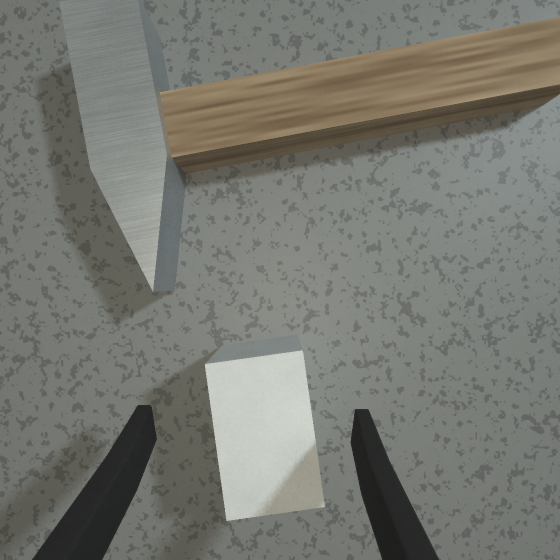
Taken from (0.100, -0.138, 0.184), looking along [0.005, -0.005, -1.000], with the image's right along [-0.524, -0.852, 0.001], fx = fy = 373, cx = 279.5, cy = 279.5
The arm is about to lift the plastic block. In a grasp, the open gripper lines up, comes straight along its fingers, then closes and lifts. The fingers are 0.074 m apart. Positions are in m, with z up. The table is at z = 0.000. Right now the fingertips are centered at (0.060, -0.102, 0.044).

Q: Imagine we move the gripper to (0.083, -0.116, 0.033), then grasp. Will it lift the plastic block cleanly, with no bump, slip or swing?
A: Yes.

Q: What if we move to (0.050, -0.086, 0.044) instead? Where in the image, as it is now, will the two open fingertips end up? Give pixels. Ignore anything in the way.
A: (133, 467) and (331, 470)

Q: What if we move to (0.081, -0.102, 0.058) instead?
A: (107, 384) and (327, 388)

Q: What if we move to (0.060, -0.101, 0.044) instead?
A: (154, 423) and (352, 426)

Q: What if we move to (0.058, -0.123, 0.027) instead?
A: (213, 384) and (389, 387)

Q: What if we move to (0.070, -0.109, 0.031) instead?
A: (167, 380) and (348, 383)

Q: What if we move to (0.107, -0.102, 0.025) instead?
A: (112, 312) and (286, 315)

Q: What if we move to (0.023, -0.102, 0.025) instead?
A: (214, 480) and (389, 483)
